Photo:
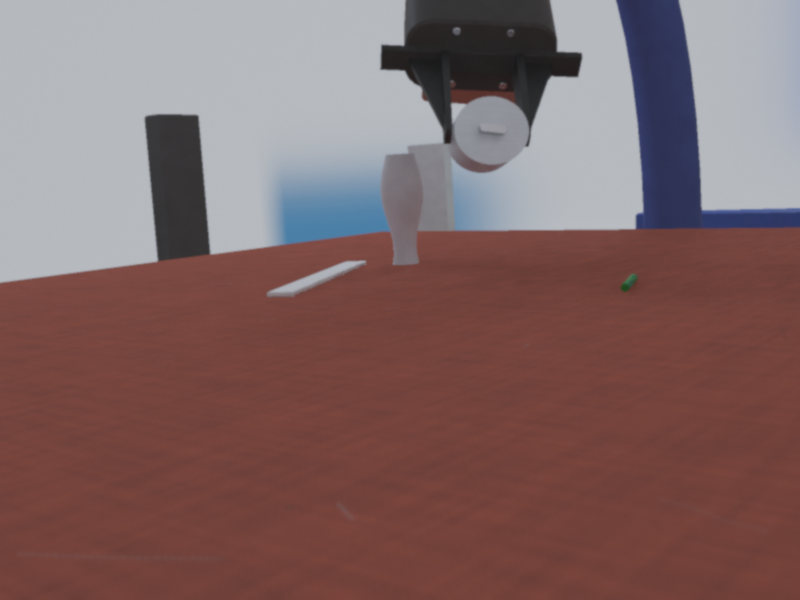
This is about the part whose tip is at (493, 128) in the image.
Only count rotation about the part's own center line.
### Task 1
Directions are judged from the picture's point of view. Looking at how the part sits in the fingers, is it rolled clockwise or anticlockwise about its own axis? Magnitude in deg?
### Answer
4° clockwise
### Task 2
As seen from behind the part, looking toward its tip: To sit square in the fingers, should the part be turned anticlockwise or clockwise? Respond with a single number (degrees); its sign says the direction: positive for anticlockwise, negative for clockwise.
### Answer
-4
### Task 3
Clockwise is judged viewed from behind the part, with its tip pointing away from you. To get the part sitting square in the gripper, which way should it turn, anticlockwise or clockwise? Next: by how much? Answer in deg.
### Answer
4° clockwise
